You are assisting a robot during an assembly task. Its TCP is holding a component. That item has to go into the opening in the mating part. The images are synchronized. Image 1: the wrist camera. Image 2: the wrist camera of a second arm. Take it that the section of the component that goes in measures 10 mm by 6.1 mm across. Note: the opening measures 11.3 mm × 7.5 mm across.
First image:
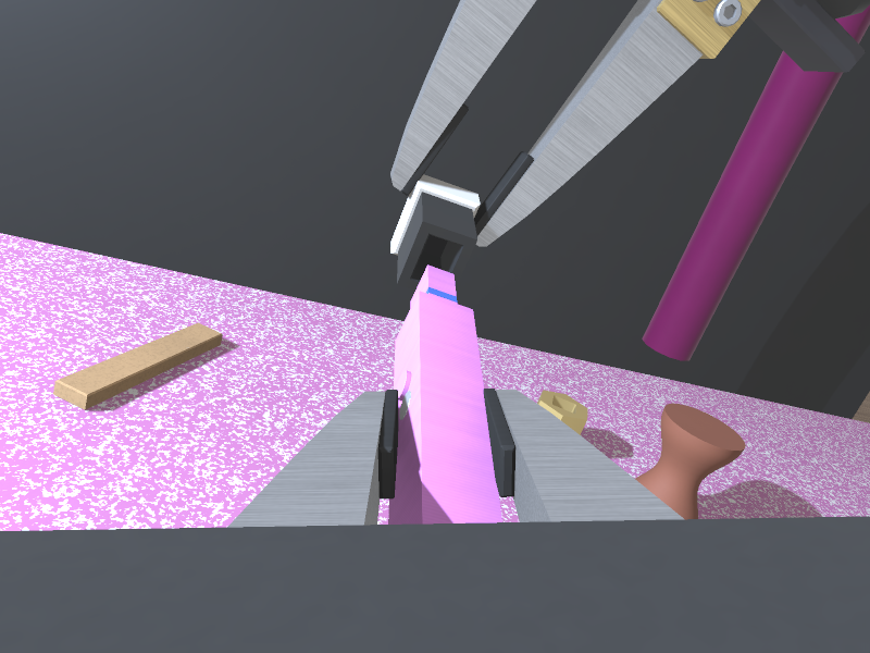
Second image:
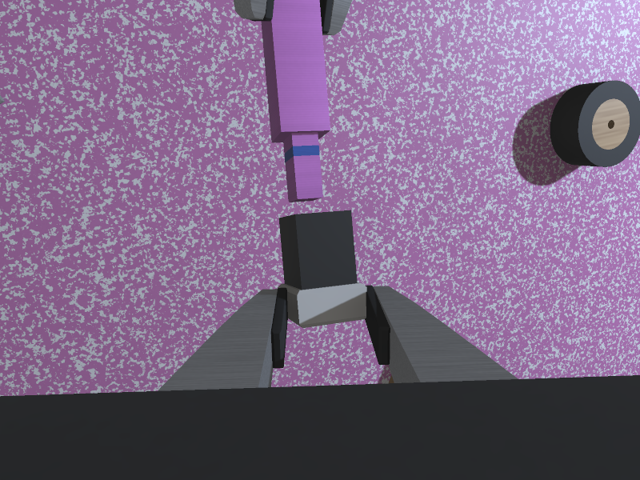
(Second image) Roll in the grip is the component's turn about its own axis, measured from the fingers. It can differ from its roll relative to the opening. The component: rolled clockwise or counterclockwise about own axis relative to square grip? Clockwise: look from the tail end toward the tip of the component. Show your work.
Across its tip, its midline runs from (293, 200) to (317, 199)
Square in the fingers, that would run from (295, 200) to (315, 199)
So it's rolled about 22° clockwise
Final answer: clockwise

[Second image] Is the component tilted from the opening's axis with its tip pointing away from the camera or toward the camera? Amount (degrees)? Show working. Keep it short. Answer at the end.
Tip at (305, 200)
30 mm back along its center line: (294, 73)
If it were straight, that would be at (294, 73)
The difference has a component of 0.0 px toward the camera
At about 1.35 px/mm, that's 0.0 / 1.35 = 0.0 mm
Its tail end leans asin(0.0 / 30) = 0° that way
Final answer: 0°

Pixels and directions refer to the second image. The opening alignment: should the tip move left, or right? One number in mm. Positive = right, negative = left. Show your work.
Tip at (305, 200), opening at (313, 214)
Gap along the axis ≈ 3.6 mm
Pushed straight in, it lands at (306, 215)
Its miss has a component of 6.6 px left
Scale that way ≈ 4.27 px/mm
Offset = 6.6 / 4.27 = 1.5 mm
Final answer: +1.5

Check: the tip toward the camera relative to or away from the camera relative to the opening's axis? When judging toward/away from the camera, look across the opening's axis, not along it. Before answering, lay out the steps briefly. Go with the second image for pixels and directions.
The second image: tip at (305, 200), opening at (313, 214)
The first image: tip at (431, 287), opening at (436, 262)
Let g be the gap along the axis, d the offset away from the second image's camera, and s the offset to the right in the second image
s ≈ -1.6 mm
In the second image it looks 3.5 mm out along the axis: 1.0 g - 0.03 d = 3.5
In the first image it looks 5.2 mm out along the axis: 0.48 g + 0.67 d - 0.57 s = 5.2
Solving: g = 3.6 mm, d = 3.8 mm
Final answer: away
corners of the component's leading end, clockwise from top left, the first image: (427, 264), (452, 273), (435, 308), (411, 300)
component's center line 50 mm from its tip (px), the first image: (439, 450)
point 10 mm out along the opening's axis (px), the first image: (437, 285)
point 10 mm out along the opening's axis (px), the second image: (309, 170)
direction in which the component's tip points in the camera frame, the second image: [0.08, 1.00, 0.02]
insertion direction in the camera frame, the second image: [0.08, 1.00, 0.02]
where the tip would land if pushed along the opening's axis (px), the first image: (431, 278)

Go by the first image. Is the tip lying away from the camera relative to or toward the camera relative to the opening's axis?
away

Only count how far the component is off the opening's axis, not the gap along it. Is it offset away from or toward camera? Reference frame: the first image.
Away
